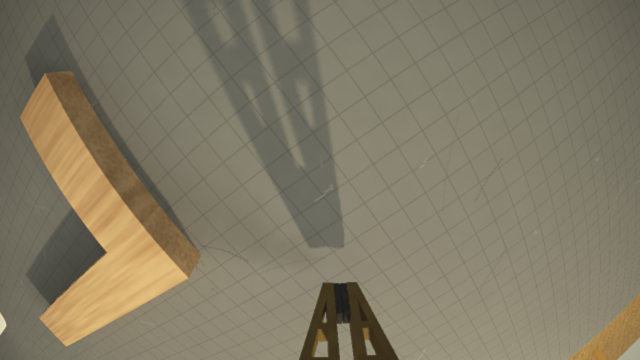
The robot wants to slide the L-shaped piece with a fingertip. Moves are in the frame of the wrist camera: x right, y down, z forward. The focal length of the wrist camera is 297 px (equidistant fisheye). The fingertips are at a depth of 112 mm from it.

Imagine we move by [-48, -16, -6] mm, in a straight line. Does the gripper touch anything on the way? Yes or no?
No

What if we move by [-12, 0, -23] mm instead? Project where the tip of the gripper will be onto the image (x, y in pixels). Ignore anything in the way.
[305, 313]
